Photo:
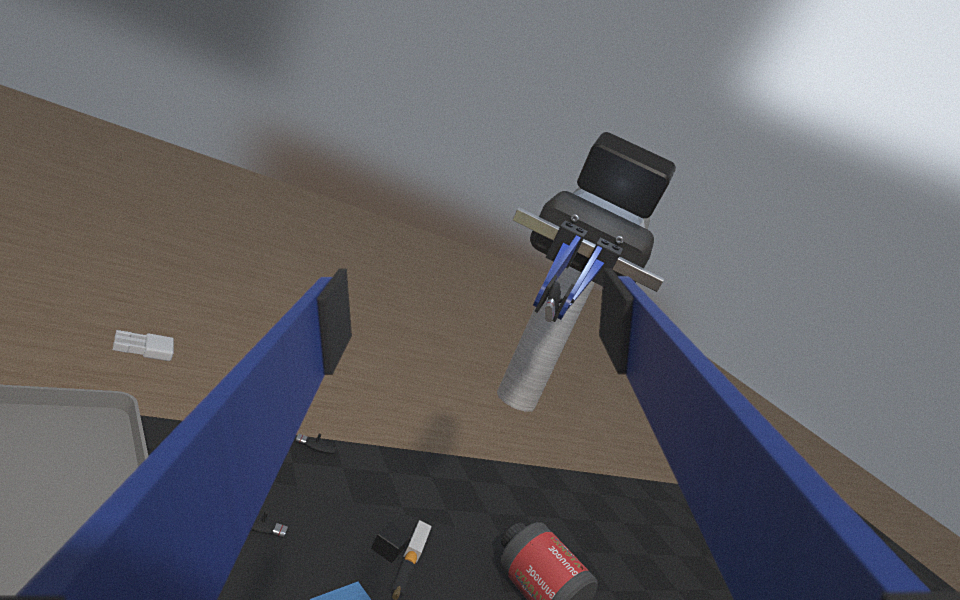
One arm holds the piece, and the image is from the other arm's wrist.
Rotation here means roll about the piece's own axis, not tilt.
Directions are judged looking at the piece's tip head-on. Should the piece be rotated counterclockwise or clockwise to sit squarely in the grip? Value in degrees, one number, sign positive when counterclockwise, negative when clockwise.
-26
